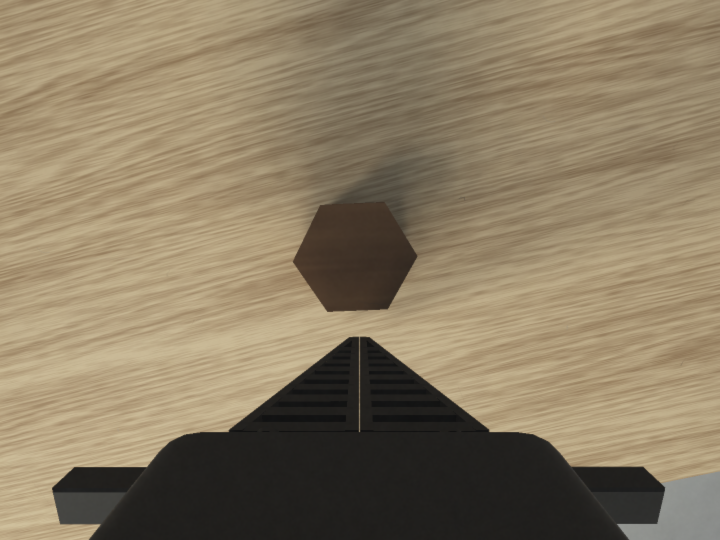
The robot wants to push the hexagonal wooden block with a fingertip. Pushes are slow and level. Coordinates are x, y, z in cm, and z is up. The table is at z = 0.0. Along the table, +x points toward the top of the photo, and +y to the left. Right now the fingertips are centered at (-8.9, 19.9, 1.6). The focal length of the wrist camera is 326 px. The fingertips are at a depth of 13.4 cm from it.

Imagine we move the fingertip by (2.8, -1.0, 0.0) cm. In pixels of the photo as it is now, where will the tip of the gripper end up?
(384, 279)

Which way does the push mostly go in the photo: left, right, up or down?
up

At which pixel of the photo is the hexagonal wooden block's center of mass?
(355, 252)

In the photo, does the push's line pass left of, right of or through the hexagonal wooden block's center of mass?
Right of it

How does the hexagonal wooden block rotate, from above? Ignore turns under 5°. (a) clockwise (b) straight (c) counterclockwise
c
